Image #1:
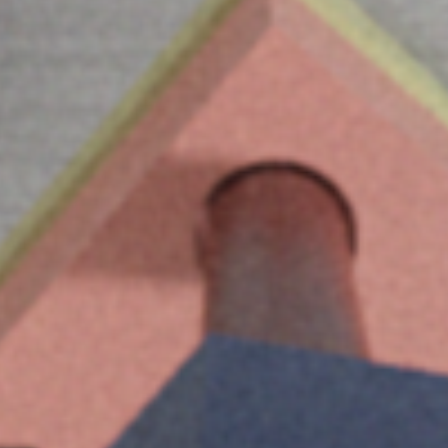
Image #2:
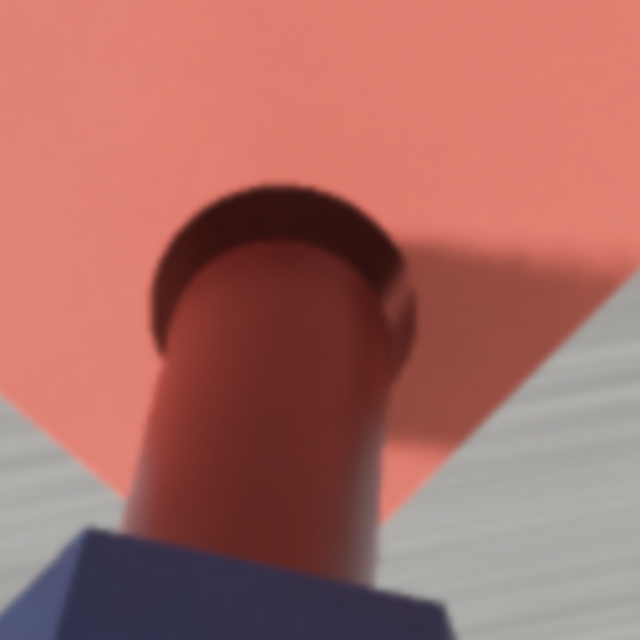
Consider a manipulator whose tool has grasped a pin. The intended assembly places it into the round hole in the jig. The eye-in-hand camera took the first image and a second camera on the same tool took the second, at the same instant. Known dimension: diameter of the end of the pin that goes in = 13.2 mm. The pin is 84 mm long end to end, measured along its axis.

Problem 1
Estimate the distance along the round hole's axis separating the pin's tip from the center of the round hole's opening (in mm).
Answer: 2.0 mm
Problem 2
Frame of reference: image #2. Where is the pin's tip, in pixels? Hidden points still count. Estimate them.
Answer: (281, 339)
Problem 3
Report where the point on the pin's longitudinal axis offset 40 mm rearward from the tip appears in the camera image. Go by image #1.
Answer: (286, 395)
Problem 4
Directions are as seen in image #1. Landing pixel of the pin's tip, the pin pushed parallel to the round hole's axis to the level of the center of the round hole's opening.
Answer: (275, 229)
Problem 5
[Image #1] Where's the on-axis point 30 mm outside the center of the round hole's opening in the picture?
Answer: (282, 349)
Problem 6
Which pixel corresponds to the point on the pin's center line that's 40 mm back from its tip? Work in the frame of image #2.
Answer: (239, 603)
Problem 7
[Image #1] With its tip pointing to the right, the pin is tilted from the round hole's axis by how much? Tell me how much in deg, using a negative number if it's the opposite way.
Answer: 0
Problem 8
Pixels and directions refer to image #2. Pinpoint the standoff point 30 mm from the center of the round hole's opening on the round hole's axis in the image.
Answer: (253, 494)
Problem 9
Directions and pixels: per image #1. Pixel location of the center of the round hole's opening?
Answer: (275, 239)
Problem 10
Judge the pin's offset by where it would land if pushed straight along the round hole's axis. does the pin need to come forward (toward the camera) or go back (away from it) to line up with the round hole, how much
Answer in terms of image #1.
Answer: back, 1.0 mm
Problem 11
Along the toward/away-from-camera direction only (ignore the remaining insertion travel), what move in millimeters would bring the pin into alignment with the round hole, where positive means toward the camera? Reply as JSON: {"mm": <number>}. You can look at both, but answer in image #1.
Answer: {"mm": -1.0}
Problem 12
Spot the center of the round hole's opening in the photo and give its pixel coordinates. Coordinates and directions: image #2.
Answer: (283, 312)
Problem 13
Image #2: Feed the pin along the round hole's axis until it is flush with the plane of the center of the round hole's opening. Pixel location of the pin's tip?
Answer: (283, 328)
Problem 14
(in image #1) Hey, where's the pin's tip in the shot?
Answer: (275, 235)
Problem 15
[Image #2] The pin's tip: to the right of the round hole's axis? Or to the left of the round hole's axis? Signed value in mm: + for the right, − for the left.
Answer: 0.2
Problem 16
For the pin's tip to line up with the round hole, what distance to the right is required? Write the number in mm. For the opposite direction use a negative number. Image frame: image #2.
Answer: -0.2
